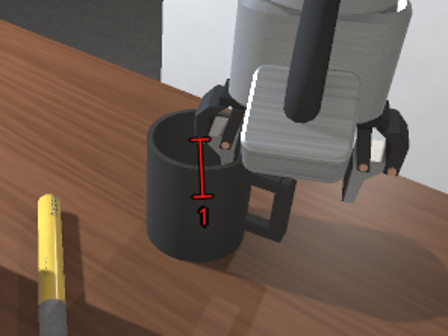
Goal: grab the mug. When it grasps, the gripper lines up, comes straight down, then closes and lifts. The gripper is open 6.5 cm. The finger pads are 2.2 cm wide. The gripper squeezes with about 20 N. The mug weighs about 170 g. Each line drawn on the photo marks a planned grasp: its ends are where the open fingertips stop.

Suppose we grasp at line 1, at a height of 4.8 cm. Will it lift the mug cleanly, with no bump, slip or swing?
No.
